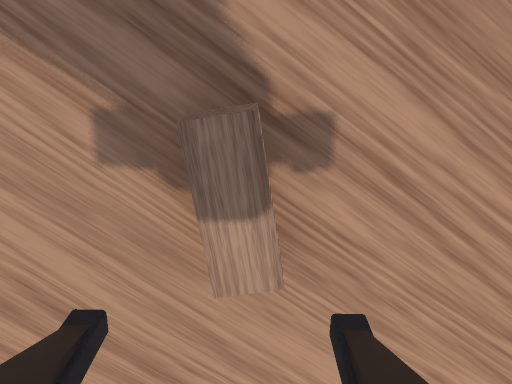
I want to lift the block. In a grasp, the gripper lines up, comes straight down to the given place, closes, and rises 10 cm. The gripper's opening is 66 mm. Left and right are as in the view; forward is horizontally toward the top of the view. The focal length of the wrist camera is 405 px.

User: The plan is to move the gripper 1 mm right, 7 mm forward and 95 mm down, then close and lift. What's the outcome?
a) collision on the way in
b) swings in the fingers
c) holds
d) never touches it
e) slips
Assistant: c

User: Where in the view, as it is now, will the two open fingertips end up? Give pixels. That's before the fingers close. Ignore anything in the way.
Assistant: (173, 193) and (302, 195)

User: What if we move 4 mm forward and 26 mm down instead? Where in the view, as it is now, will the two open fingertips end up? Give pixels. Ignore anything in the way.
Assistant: (131, 266) and (318, 269)

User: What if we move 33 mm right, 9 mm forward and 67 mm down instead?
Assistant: (232, 209) and (380, 211)

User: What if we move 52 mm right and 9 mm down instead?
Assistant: (280, 302) and (487, 306)

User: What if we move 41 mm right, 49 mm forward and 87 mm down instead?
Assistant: (249, 112) and (393, 115)
